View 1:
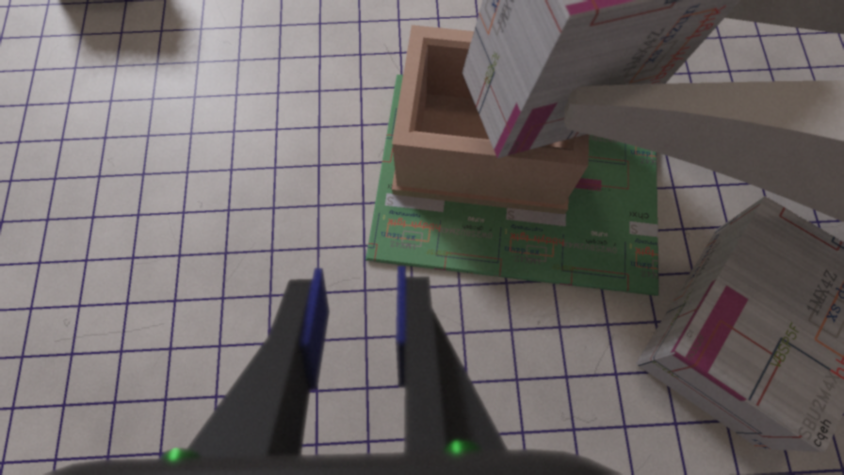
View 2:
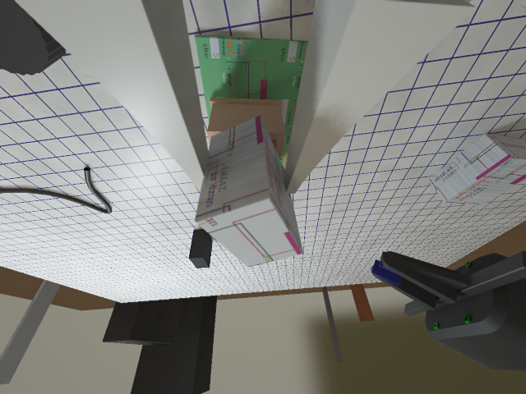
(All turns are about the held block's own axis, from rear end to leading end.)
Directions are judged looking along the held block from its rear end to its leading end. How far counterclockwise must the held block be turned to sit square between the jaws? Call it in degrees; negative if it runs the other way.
-26
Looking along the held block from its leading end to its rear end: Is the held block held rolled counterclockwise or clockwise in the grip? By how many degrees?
clockwise, 26°
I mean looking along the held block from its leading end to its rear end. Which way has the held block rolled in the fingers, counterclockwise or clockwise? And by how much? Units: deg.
clockwise, 26°
